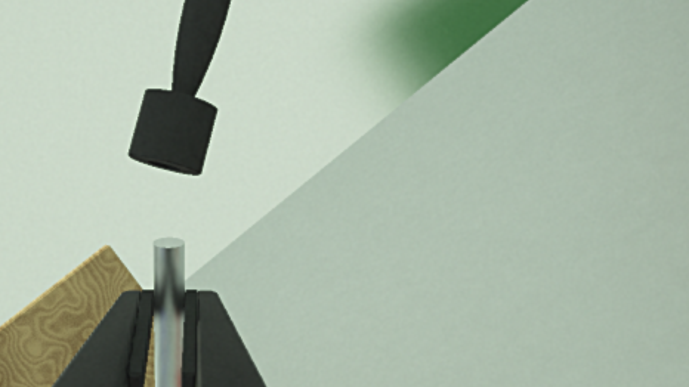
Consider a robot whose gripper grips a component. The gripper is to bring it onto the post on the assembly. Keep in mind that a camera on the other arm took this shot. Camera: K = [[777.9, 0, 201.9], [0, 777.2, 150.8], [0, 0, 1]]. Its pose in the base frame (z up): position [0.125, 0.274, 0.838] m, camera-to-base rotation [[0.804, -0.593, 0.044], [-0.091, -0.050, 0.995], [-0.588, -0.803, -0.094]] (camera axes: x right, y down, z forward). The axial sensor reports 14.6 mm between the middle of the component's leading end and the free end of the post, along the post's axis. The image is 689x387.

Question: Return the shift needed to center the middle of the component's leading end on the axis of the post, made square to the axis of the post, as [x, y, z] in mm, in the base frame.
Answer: [0.3, -2.4, -0.7]

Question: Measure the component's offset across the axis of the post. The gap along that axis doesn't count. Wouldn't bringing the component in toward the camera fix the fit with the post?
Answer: Yes

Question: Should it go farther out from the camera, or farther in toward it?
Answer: Farther in toward the camera, 2.4 mm.

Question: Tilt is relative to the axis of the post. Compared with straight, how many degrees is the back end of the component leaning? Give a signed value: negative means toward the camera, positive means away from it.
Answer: +20°

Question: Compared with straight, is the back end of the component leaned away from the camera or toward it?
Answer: Away from the camera

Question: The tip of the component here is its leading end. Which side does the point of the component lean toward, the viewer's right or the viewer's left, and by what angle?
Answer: The viewer's left, 15°

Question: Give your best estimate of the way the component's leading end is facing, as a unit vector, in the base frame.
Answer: [-0.77, -0.17, -0.61]

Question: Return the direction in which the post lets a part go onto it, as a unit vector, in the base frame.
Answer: [-0.57, 0.17, -0.81]
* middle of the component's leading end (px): (164, 165)
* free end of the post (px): (168, 242)
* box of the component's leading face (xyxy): [127, 155, 201, 176]
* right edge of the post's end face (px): (184, 242)
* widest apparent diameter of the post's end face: 32 px
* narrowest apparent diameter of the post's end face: 10 px
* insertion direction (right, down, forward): [0.00, 0.98, 0.22]
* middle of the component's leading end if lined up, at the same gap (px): (168, 168)
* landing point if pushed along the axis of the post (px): (165, 238)
